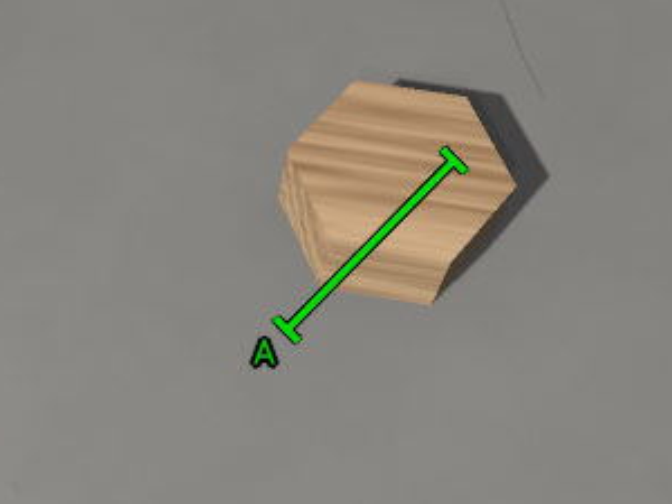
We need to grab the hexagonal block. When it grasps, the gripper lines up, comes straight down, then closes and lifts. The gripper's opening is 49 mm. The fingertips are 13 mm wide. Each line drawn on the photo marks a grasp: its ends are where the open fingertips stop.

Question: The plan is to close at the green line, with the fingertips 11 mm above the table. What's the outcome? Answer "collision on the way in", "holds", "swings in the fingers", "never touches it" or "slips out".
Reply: collision on the way in
